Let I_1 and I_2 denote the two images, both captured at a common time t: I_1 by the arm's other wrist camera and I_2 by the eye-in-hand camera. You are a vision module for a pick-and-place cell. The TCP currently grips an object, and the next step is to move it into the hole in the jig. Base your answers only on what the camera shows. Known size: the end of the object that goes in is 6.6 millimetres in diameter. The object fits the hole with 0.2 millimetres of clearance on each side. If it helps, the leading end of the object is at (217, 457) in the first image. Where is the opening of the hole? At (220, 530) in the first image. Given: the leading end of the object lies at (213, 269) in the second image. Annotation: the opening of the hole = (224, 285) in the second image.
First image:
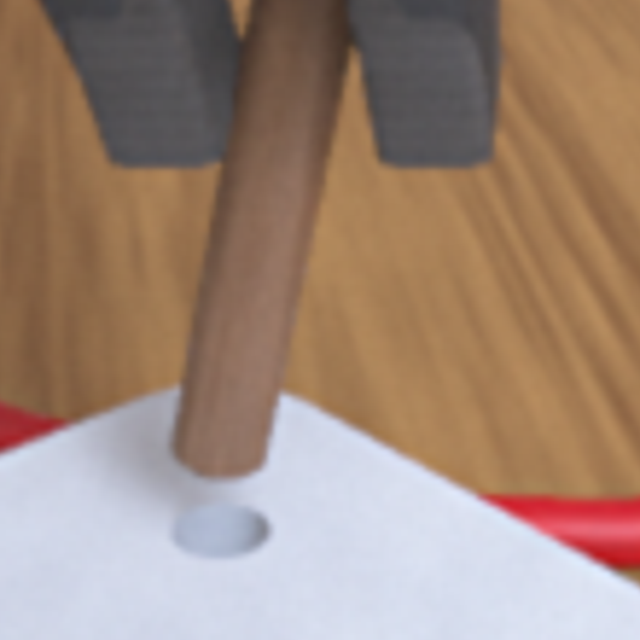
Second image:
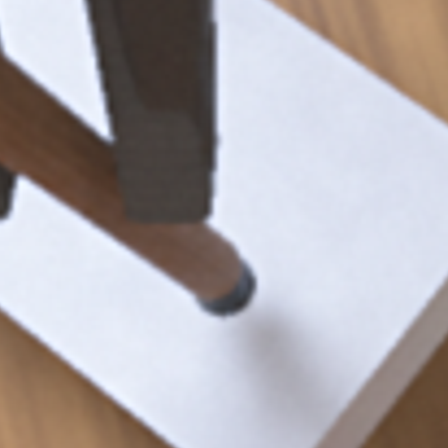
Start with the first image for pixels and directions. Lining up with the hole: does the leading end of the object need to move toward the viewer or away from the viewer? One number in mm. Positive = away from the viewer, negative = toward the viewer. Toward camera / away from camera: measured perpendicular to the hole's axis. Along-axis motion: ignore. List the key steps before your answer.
The first image: tip at (217, 457), hole at (220, 530)
The second image: tip at (213, 269), hole at (224, 285)
Let g be the gap along the axis, d the offset away from the first image's camera, and s the offset to the right in the first image
s ≈ -0.1 mm
In the first image it looks 5.0 mm out along the axis: 0.83 g + 0.56 d = 5.0
In the second image it looks 1.9 mm out along the axis: 0.33 g - 0.87 d + 0.37 s = 1.9
Solving: g = 6.0 mm, d = 0.0 mm
Answer: 0.0

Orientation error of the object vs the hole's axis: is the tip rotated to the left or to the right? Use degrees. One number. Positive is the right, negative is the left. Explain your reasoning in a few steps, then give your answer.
Tip at (217, 457)
30 mm back along its center line: (294, 60)
If it were straight, that would be at (209, 43)
The difference has a component of 84.7 px to the right
At about 16.68 px/mm, that's 84.7 / 16.68 = 5.1 mm
Its upper end leans asin(5.1 / 30) = 10° that way, so its tip points to the left
Answer: -10

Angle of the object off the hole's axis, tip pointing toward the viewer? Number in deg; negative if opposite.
-3
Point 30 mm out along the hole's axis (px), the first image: (213, 134)
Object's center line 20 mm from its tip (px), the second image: (128, 205)
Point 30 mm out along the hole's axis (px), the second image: (154, 188)
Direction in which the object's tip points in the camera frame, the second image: [0.28, 0.22, 0.94]
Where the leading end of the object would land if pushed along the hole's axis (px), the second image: (225, 286)
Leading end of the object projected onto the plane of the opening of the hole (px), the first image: (219, 530)
